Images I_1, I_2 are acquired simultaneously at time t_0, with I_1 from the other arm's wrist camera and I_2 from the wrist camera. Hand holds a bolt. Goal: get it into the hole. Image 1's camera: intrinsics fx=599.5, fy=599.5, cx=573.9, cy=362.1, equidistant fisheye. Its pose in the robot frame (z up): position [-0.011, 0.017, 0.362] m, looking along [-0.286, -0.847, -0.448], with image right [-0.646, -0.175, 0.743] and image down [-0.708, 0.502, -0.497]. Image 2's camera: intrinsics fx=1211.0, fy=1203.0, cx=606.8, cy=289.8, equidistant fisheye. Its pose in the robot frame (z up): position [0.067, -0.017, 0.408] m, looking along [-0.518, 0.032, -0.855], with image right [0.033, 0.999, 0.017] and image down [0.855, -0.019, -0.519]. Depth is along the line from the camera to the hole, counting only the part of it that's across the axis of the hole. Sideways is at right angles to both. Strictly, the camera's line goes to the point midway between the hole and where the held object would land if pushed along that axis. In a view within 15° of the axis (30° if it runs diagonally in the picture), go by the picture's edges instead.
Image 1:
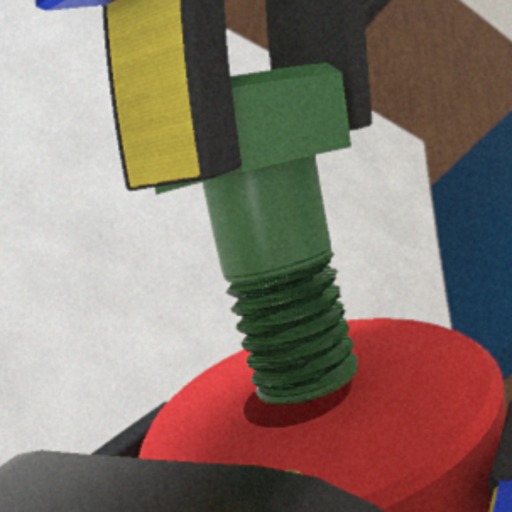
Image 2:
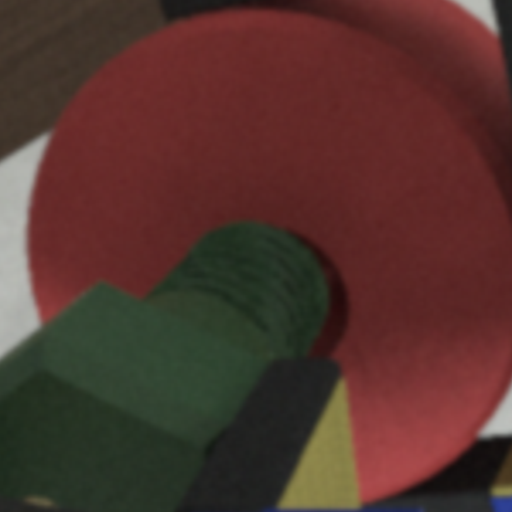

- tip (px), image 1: (307, 381)
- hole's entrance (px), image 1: (296, 395)
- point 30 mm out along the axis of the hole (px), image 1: (256, 235)
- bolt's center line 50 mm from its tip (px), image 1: (247, 97)
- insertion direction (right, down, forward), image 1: [0.04, 0.88, 0.47]
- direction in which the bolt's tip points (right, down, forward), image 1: [0.09, 0.91, 0.41]
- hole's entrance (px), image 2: (270, 303)
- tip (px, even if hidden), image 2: (257, 289)
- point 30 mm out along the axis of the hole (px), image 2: (202, 404)
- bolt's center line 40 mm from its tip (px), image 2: (135, 453)
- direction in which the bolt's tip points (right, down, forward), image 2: [0.06, -0.41, 0.91]
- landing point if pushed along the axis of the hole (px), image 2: (262, 282)
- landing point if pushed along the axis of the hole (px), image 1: (311, 394)
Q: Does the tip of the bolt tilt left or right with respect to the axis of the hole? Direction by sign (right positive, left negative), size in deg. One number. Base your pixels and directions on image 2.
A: 3
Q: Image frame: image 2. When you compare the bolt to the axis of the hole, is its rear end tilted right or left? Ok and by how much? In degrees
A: left, 3°
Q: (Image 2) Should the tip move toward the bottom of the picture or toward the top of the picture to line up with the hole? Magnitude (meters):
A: down, 0.0029 m
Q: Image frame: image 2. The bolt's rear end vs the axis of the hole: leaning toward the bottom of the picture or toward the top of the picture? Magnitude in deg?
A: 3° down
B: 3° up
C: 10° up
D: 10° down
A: A
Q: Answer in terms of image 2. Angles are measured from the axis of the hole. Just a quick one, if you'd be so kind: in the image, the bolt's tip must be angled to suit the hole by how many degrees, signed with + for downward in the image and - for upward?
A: +3°
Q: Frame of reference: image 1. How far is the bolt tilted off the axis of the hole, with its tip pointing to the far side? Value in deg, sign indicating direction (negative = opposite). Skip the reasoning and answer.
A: -5
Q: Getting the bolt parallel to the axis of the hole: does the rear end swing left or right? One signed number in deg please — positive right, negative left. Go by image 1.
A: 0
